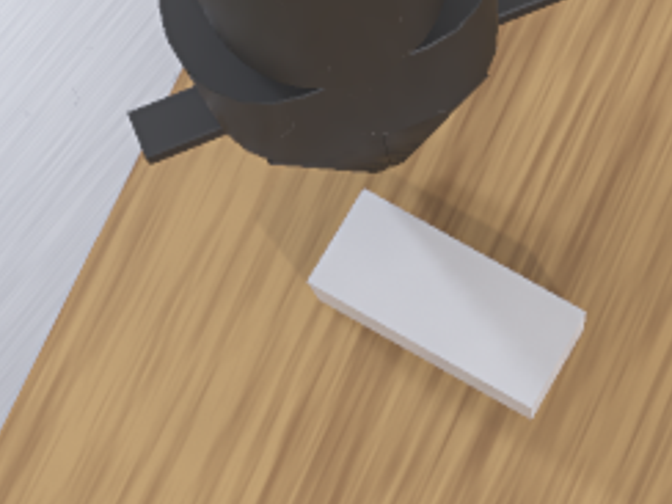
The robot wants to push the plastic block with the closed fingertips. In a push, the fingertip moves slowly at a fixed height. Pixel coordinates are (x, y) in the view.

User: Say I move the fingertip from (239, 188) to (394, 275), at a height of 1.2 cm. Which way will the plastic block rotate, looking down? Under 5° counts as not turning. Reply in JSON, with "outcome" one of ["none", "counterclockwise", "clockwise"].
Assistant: {"outcome": "none"}
